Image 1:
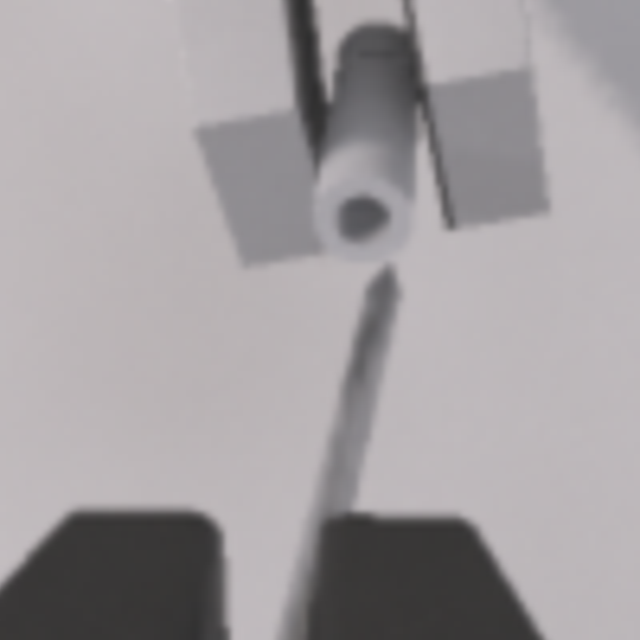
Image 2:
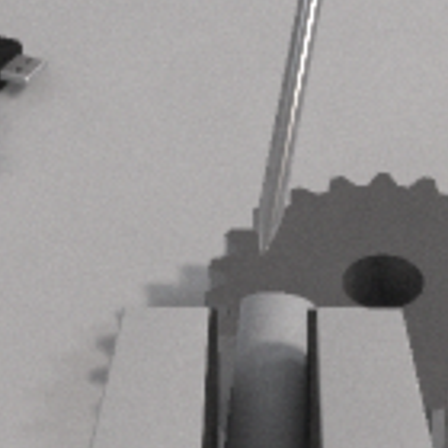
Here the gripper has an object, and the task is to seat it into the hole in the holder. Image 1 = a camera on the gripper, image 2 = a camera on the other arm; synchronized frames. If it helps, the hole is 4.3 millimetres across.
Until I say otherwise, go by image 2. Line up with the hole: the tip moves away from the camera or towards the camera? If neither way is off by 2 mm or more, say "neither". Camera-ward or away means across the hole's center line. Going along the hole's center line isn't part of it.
neither
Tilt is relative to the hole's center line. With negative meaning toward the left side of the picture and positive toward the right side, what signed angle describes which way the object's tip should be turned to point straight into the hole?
+4°
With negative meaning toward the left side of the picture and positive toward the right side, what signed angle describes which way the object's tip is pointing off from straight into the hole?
-4°
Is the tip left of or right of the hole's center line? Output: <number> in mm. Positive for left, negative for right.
2.2
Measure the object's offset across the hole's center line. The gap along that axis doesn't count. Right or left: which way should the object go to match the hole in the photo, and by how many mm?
Right, 2.2 mm
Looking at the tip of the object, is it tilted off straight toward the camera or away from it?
Away
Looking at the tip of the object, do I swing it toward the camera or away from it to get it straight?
Toward
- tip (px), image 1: (390, 265)
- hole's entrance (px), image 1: (363, 220)
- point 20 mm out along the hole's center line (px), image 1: (347, 385)
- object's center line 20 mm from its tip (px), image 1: (351, 428)
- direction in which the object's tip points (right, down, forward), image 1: [0.12, -0.30, 0.94]
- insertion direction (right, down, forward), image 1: [0.04, -0.36, 0.93]
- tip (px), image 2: (262, 254)
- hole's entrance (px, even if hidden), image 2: (278, 306)
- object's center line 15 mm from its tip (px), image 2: (287, 119)
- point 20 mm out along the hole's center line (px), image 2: (297, 126)
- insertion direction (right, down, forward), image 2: [-0.09, 0.86, -0.50]
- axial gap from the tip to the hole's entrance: 5.6 mm
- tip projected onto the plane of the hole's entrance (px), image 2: (256, 306)
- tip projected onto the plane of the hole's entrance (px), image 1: (393, 223)
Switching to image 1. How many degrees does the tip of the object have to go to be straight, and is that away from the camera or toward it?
3°, toward the camera
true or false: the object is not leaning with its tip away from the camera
false
